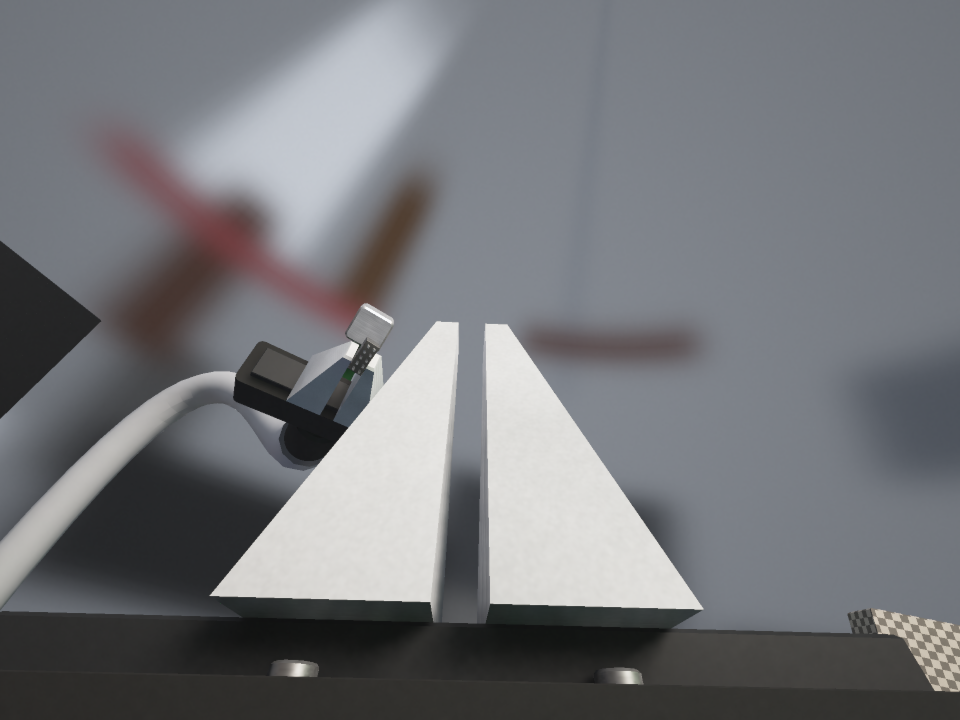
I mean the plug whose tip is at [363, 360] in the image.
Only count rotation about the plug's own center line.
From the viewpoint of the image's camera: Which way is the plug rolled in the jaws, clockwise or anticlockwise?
clockwise
